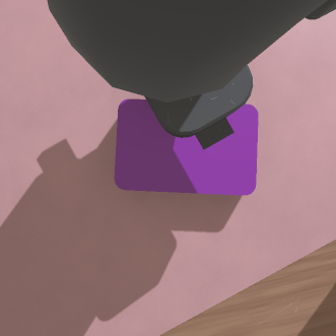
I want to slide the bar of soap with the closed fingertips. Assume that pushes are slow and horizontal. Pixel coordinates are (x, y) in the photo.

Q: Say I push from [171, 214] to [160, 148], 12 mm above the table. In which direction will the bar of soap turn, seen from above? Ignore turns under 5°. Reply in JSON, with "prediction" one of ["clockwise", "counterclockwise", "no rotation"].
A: {"prediction": "clockwise"}
